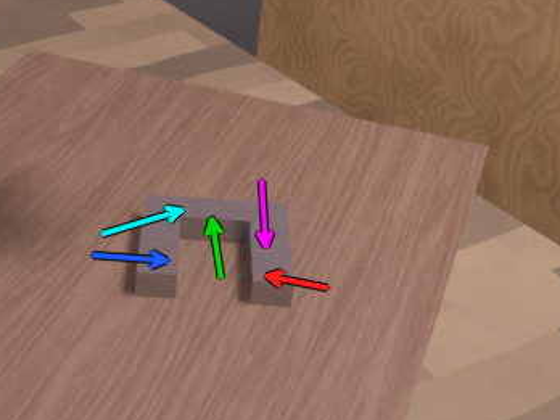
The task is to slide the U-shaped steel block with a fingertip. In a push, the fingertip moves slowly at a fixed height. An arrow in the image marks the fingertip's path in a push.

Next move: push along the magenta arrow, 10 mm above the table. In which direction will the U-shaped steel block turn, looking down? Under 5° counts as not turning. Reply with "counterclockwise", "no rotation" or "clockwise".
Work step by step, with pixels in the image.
The push goes from (261, 181) to (265, 246).
In the image, it goes mostly down.
The center of mass is at (214, 241).
The push's line passes right of the center of mass.
Pushing down, right of the center of mass, turns it clockwise.
Answer: clockwise
